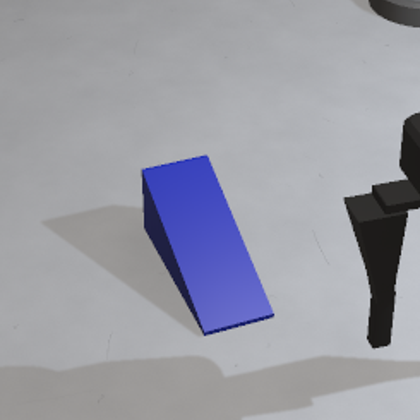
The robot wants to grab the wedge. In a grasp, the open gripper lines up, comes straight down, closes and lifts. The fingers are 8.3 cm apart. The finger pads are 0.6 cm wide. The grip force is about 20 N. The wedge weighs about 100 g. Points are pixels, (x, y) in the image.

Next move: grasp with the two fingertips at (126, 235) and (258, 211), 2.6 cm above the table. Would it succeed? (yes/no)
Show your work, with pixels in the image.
Way in: clear.
The fingers overlap it by 0.6 cm from their tips.
Width at the pads: 4.3 cm
Once gripped, the pads press on it about 5° from head-on.
Weight: about 100 g
Center of mass: (196, 235), 0.1 cm horizontally from the middle of where it's gripped
The pads can hold that.
Answer: yes
